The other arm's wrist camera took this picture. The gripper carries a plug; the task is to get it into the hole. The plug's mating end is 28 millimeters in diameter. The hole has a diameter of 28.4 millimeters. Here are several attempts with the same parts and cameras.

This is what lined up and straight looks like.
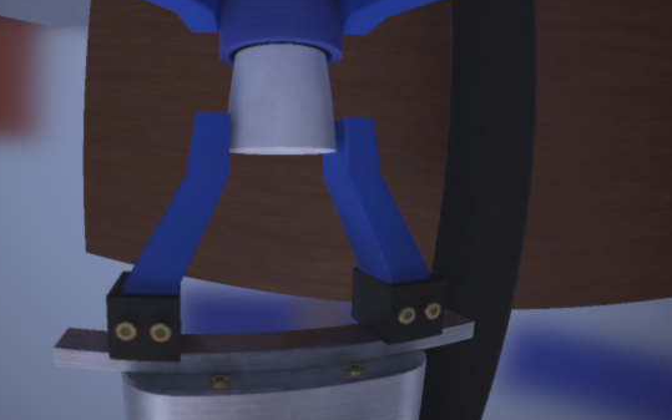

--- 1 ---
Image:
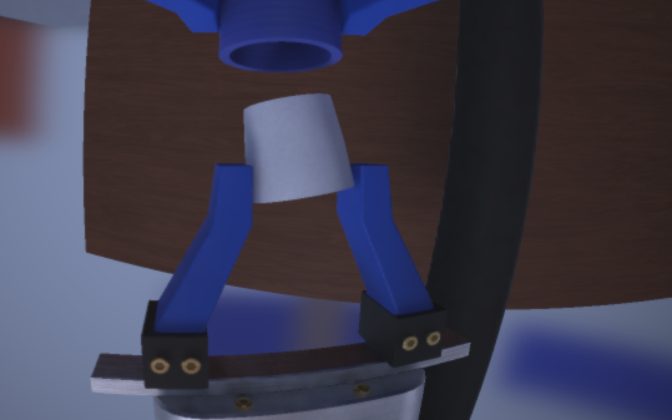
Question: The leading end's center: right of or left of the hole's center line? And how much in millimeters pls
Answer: right, 1.8 mm
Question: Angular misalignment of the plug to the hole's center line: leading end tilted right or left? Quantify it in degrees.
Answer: left, 9°
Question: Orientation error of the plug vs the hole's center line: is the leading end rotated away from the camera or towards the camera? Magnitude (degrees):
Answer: towards, 1°
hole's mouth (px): x=280, y=57
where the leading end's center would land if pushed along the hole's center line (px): x=287, y=62
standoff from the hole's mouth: 12.1 mm

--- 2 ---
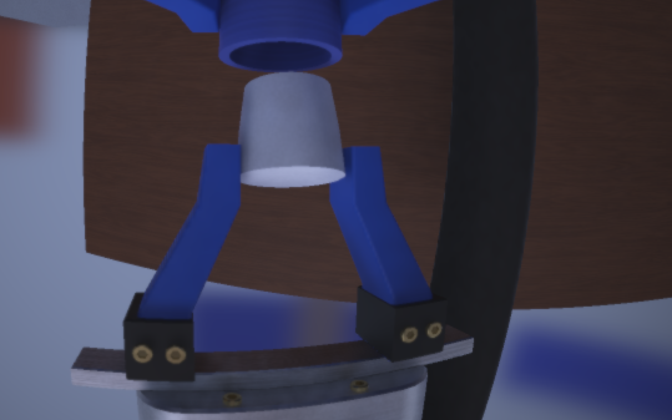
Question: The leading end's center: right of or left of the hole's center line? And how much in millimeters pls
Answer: right, 2.0 mm
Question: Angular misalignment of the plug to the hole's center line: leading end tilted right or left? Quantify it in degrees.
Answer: left, 2°
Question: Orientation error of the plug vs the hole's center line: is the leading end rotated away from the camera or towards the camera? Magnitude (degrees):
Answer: away, 11°
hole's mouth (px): x=280, y=57
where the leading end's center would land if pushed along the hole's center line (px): x=287, y=64
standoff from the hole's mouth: 7.7 mm

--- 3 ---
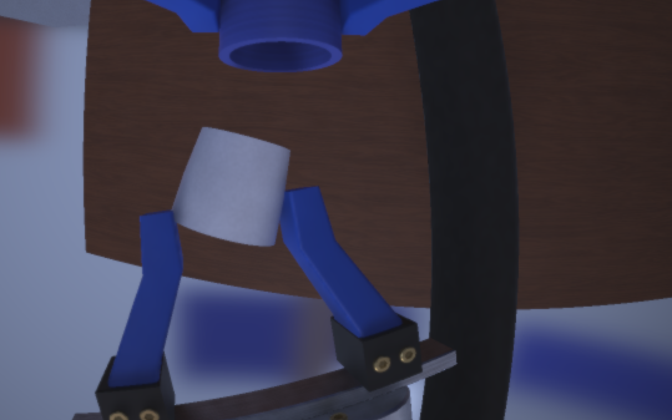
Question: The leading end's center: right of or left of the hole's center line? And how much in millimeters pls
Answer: left, 9.3 mm
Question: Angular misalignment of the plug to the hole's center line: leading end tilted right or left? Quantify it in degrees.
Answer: right, 14°
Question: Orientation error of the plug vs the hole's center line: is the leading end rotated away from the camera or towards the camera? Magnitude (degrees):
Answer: towards, 1°
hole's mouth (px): x=280, y=57
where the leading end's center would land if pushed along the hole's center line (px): x=247, y=60
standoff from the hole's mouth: 22.5 mm

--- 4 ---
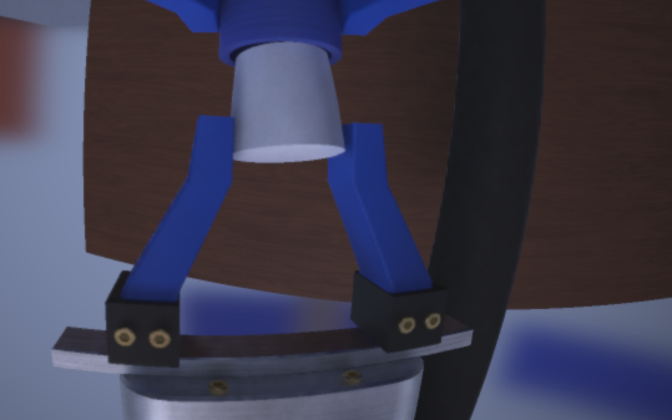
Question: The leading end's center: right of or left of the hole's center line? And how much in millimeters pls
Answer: right, 0.4 mm
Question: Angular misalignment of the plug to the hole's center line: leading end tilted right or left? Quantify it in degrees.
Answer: left, 3°
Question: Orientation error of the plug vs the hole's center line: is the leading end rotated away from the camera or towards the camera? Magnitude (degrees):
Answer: away, 5°
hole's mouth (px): x=280, y=57
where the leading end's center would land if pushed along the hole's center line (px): x=281, y=55
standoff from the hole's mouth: 1.4 mm

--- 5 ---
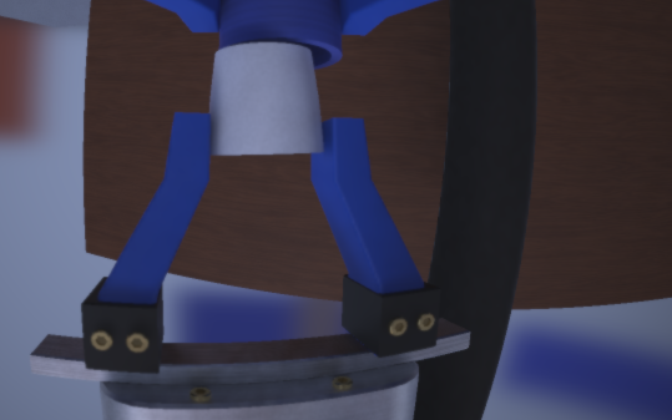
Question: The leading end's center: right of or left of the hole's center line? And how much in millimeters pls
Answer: left, 4.6 mm
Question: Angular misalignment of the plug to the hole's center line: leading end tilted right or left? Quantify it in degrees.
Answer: left, 2°
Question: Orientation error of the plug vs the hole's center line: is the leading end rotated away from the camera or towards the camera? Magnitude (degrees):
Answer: towards, 4°
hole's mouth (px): x=280, y=57
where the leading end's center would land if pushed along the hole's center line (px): x=263, y=50
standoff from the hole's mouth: 1.1 mm

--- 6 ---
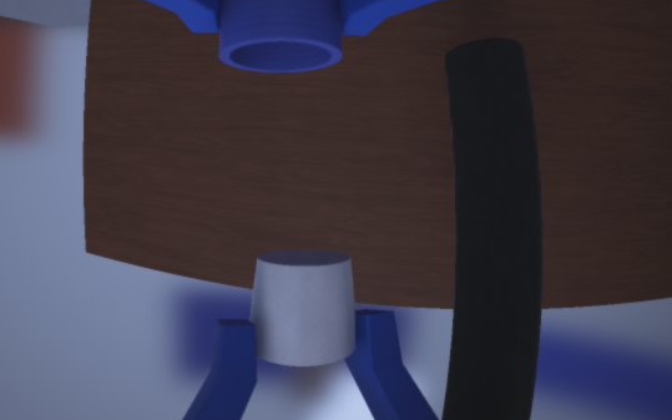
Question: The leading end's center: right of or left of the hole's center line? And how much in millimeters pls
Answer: right, 6.5 mm
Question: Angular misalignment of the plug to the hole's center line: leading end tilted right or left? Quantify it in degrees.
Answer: 0°
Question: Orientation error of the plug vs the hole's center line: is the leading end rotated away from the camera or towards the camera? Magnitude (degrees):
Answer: 0°
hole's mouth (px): x=280, y=57
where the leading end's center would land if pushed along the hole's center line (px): x=303, y=58
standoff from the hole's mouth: 54.5 mm

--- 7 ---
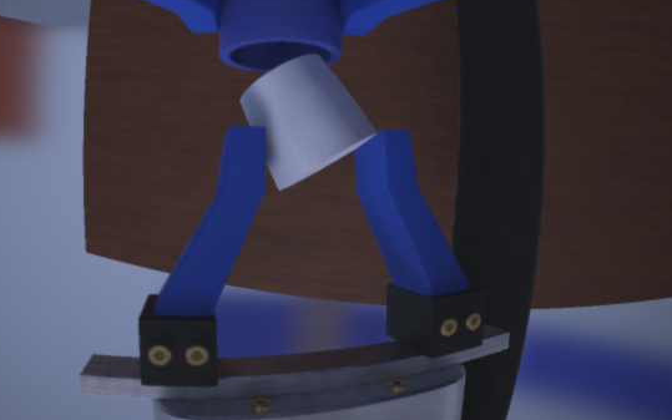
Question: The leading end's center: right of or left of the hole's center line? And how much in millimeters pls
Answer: 0.0 mm
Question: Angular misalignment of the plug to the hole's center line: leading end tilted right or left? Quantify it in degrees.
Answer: left, 29°
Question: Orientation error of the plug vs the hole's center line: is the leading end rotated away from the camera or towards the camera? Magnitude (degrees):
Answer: away, 4°
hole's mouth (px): x=280, y=57
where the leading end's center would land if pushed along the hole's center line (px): x=280, y=57
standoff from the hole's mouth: 6.6 mm
